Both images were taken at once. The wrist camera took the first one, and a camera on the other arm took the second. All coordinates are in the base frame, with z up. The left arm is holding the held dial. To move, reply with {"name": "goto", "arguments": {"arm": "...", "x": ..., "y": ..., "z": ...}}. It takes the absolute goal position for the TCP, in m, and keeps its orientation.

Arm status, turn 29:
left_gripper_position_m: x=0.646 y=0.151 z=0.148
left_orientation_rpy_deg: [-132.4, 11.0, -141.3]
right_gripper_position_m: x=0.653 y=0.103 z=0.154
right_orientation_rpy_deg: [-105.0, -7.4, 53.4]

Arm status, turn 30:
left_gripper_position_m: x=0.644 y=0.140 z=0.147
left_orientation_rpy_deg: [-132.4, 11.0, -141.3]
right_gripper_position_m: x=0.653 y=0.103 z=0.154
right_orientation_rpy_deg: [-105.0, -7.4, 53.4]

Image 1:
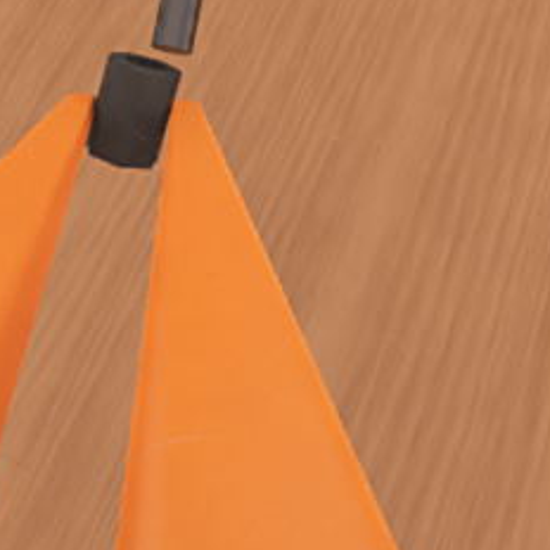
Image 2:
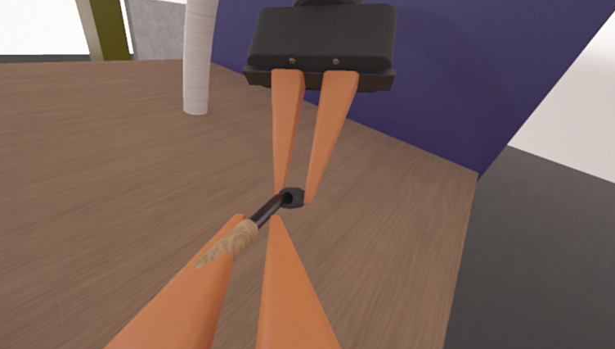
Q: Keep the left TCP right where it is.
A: {"name": "goto", "arguments": {"arm": "left", "x": 0.644, "y": 0.140, "z": 0.147}}
